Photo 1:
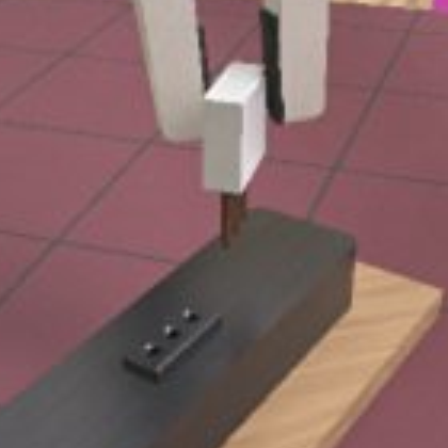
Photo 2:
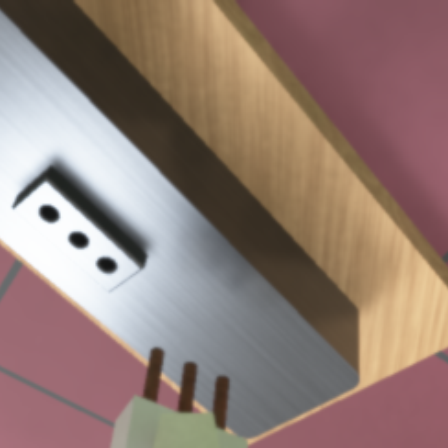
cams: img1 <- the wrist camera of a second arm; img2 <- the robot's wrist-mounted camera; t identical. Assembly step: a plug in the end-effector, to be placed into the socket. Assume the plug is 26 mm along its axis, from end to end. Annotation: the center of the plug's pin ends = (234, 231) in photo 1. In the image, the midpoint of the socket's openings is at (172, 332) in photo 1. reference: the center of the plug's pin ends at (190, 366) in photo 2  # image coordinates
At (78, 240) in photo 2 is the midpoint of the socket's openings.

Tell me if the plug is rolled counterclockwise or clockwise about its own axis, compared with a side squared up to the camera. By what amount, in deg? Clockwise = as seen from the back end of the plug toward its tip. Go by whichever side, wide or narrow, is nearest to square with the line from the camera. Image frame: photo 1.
14° clockwise
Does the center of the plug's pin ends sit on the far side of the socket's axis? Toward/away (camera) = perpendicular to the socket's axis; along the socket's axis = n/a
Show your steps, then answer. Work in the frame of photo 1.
Photo 1: tip at (234, 231), socket at (172, 332)
Photo 2: tip at (190, 366), socket at (78, 240)
Let g be the gap along the axis, d the offset away from photo 1's camera, and s the offset to the right in photo 1
s ≈ 11.4 mm
In photo 1 it looks 16.3 mm out along the axis: 0.79 g + 0.61 d - 0.03 s = 16.3
In photo 2 it looks 19.8 mm across the axis (right is positive): 0.98 d + 0.21 s = 19.8
Solving: g = 7.4 mm, d = 17.8 mm
Final answer: Yes
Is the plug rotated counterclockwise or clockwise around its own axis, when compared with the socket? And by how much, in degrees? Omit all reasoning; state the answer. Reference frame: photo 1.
19° counterclockwise
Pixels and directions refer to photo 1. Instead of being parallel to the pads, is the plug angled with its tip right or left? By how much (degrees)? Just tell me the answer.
6° left
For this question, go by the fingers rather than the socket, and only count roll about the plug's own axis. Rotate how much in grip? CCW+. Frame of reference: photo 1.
+29°
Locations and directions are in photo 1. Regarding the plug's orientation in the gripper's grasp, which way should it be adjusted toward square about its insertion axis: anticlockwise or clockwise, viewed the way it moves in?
Anticlockwise
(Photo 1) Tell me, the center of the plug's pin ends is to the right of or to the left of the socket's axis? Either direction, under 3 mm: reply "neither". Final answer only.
Right
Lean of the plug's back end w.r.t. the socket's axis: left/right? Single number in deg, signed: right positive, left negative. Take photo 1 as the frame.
3
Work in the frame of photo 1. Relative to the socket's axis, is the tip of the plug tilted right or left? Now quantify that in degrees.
3° left
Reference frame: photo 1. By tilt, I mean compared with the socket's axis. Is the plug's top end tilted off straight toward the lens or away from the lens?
Away from the lens, 2 degrees.
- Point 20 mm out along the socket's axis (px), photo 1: (160, 224)
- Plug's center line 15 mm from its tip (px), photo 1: (235, 147)
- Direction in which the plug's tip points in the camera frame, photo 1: [-0.04, 0.75, 0.67]
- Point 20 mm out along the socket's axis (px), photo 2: (42, 342)
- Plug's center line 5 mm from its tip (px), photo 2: (187, 393)
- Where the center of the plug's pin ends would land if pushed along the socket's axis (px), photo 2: (197, 331)
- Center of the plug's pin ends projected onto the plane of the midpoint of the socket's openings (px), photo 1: (235, 267)
